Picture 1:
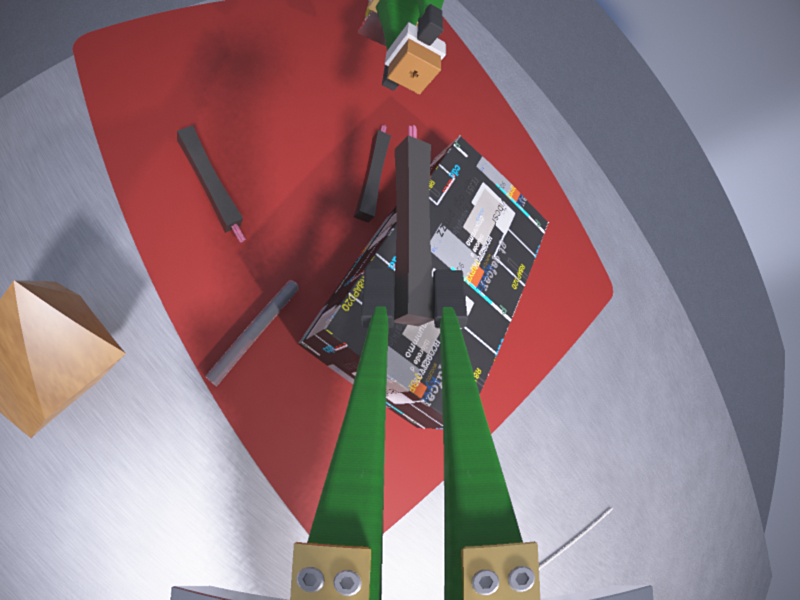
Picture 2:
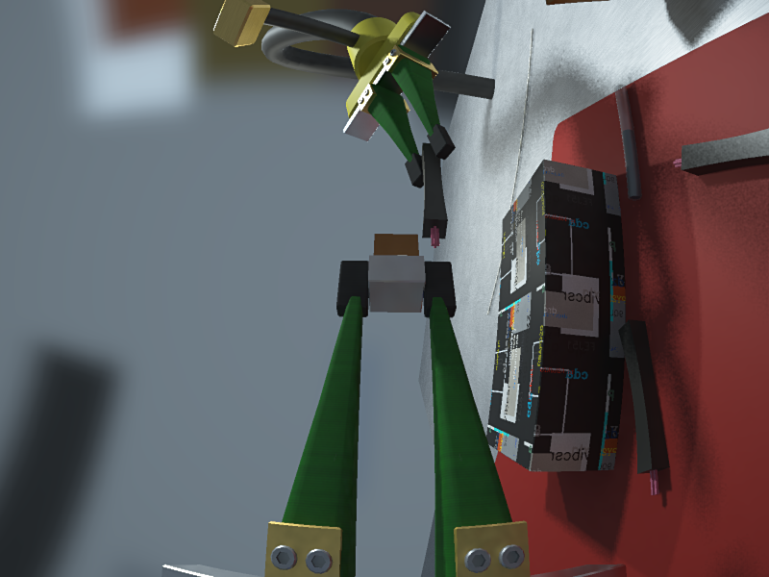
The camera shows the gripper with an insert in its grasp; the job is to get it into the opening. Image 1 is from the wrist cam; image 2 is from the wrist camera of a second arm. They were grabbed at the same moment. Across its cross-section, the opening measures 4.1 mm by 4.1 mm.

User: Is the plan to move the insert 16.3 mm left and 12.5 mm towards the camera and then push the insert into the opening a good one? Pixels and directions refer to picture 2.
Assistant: Not yet. Tilt the insert's tail end 3° left and 6° towards the camera, pivoting on its tip. Then make that move, and slide it straight in.
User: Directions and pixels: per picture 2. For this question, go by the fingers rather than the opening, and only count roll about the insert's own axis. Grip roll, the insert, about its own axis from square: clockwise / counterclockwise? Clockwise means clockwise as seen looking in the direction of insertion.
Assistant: Clockwise
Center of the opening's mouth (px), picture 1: (413, 74)
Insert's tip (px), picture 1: (412, 127)
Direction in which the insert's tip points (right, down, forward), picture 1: [0.01, -0.95, 0.33]
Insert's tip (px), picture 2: (435, 245)
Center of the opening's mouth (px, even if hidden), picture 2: (395, 247)
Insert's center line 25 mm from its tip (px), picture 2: (433, 210)
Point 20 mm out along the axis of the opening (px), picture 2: (395, 213)
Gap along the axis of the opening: 11.8 mm
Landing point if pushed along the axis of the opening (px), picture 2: (437, 266)
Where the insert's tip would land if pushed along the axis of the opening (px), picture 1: (413, 110)
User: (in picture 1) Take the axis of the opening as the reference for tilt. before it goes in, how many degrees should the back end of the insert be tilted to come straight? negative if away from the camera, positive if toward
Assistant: +5°
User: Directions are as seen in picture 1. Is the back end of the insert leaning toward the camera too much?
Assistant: No
